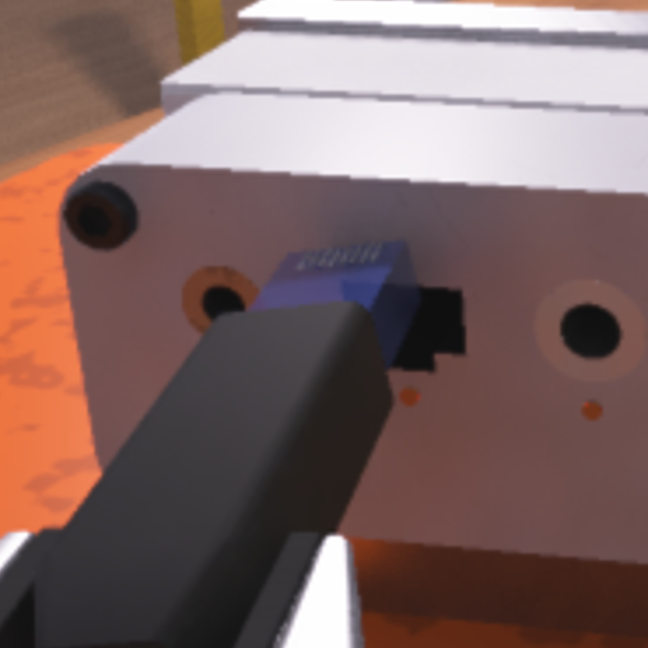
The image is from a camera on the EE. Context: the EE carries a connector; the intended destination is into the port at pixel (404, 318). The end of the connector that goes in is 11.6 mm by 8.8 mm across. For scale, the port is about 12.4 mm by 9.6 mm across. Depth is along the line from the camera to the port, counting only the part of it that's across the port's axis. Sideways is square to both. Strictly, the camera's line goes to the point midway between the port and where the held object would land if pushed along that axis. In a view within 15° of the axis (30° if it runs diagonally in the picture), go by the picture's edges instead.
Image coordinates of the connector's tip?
[356, 275]
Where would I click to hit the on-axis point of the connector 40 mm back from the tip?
[187, 565]
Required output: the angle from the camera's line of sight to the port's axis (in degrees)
35°
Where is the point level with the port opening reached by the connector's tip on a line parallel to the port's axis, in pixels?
[366, 263]
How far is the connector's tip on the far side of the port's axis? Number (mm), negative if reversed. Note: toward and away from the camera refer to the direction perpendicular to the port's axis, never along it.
-2.4
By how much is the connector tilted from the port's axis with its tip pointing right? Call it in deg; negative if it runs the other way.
-6
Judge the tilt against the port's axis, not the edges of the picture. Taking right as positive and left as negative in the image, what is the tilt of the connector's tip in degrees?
-6°
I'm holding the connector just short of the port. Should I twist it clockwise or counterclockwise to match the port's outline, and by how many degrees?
Clockwise, 8 degrees.
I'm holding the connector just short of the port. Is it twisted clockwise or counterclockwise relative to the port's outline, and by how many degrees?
Counterclockwise, 8 degrees.
